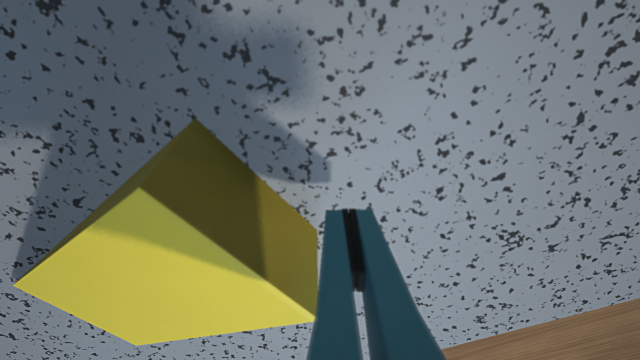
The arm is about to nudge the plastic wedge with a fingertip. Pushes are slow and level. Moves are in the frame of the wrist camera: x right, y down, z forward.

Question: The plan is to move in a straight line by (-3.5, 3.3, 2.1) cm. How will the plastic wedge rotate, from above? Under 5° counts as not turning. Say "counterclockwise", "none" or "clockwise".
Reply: clockwise
